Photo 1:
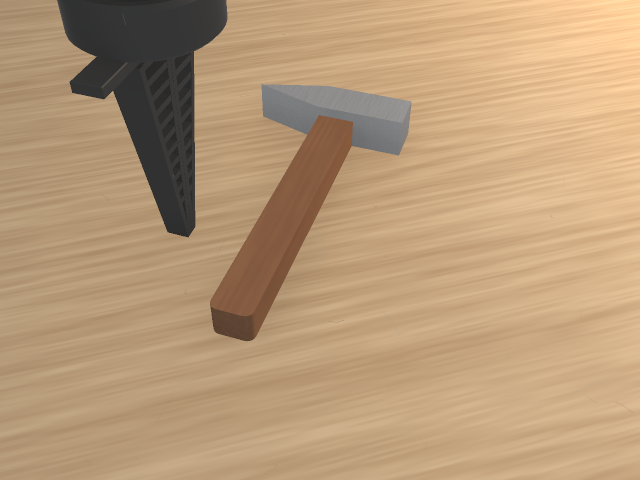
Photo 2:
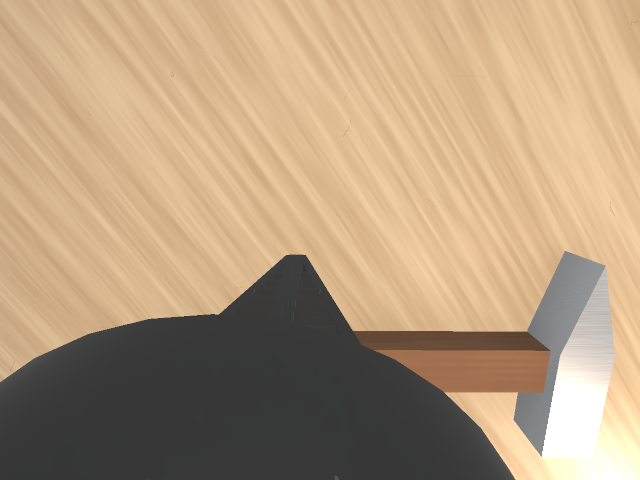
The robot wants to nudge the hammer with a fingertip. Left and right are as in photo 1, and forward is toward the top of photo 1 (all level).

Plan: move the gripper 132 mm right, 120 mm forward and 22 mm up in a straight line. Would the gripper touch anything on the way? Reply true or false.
false
